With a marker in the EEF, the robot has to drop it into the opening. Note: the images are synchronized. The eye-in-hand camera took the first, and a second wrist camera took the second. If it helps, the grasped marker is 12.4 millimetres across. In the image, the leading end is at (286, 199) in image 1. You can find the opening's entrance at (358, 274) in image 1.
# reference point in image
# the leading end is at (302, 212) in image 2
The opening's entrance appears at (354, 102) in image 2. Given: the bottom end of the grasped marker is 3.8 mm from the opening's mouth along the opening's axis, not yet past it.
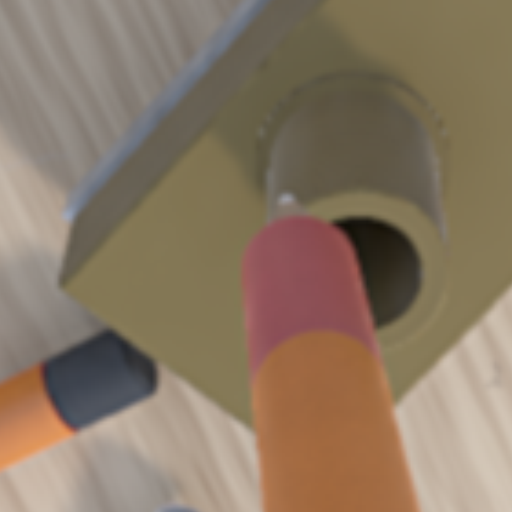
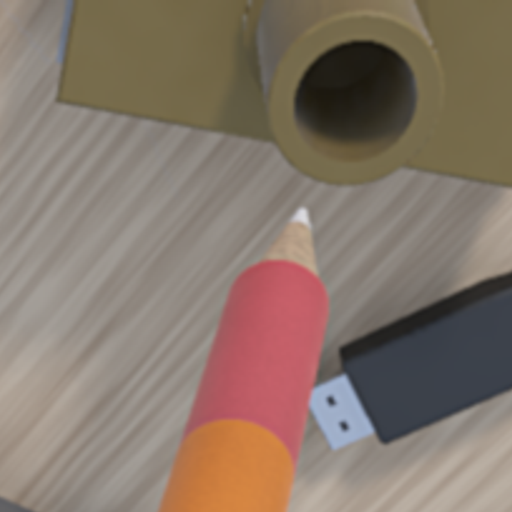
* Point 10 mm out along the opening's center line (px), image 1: (360, 312)
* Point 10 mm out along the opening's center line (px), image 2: (361, 128)
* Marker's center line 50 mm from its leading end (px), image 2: (254, 394)
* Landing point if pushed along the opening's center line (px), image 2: (300, 202)
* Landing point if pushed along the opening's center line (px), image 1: (286, 186)
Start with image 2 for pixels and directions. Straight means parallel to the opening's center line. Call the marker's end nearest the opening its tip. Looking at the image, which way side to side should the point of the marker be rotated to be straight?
Left
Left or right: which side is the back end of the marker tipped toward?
Left
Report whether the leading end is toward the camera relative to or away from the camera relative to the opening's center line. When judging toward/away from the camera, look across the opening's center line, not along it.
Away
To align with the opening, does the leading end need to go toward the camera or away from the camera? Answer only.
Toward
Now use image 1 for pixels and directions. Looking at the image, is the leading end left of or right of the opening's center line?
Left
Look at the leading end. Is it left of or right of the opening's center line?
Left
